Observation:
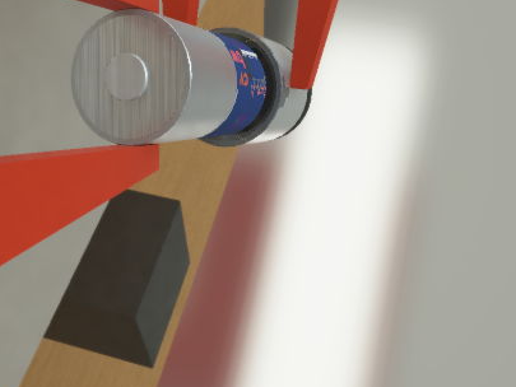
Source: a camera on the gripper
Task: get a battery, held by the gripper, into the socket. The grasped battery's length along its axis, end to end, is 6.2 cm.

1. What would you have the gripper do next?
It's lined up and straight, so slide it straight in.
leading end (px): x=219, y=86
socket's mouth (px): x=224, y=87
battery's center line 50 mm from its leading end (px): x=149, y=79
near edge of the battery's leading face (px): x=266, y=91
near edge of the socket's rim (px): x=271, y=92
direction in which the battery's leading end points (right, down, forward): [0.35, -0.03, 0.94]
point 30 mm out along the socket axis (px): x=188, y=83
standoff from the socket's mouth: 5 mm
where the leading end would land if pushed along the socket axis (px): x=224, y=87
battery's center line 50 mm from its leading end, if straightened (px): x=149, y=79
